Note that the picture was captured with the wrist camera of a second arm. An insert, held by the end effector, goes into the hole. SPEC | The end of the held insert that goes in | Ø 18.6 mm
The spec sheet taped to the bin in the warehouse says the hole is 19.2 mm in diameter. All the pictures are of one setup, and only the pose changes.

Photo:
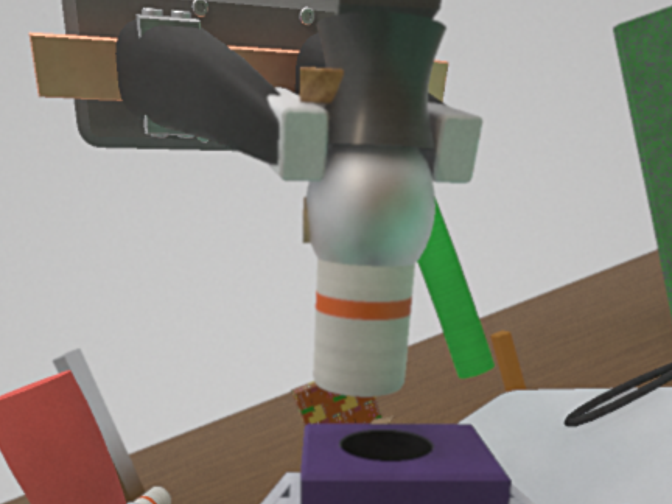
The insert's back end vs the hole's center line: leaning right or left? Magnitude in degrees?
3 deg right
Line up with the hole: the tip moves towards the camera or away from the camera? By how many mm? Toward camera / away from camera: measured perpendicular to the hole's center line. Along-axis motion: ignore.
0 mm
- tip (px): (358, 382)

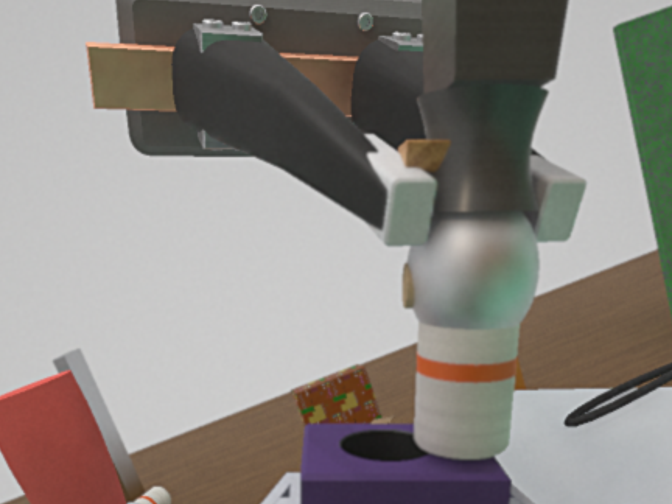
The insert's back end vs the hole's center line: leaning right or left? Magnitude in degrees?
1 deg left
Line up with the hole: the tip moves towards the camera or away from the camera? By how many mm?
2 mm away
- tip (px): (460, 442)

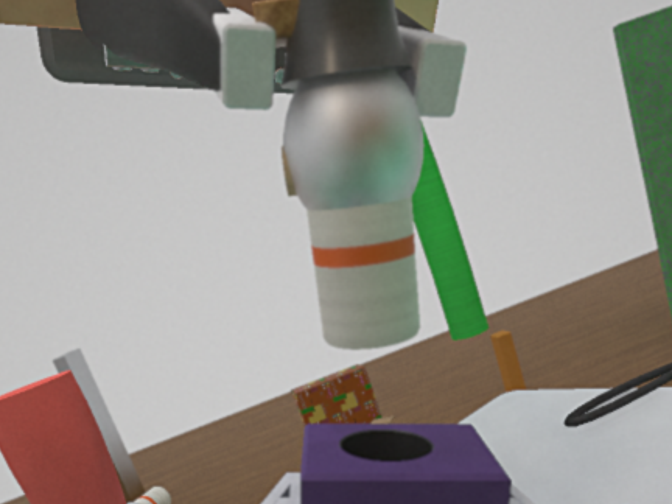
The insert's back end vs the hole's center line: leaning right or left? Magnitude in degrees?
7 deg left
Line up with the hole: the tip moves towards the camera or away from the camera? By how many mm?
4 mm away
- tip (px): (371, 335)

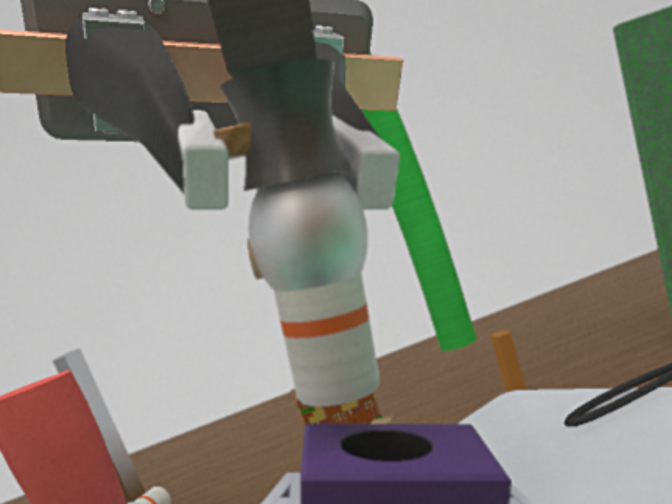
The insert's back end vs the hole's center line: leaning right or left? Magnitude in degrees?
11 deg left
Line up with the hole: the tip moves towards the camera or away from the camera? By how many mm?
9 mm towards
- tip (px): (338, 391)
